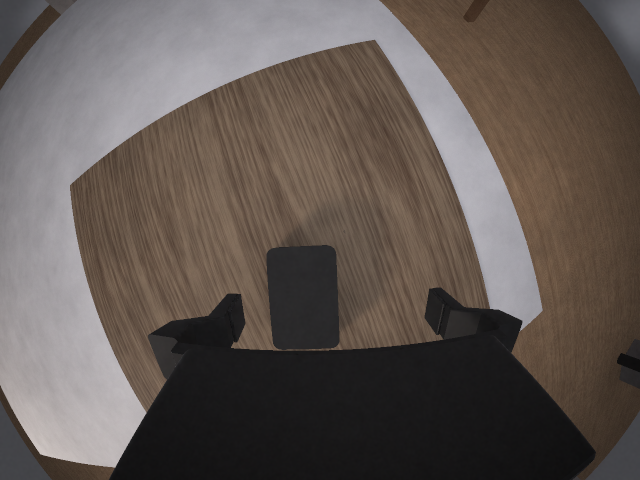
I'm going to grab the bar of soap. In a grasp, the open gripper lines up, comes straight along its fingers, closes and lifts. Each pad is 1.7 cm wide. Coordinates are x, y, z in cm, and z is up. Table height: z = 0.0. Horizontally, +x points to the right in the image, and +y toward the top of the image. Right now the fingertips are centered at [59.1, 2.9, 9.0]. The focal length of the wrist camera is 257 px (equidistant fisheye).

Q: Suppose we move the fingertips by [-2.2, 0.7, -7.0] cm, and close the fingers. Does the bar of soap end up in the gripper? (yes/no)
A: yes

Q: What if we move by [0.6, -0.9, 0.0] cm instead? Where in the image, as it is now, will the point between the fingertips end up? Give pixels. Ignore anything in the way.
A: [350, 326]

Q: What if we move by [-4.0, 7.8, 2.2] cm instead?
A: [246, 132]

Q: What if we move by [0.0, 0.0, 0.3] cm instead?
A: [337, 310]

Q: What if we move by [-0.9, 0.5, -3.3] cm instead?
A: [318, 286]
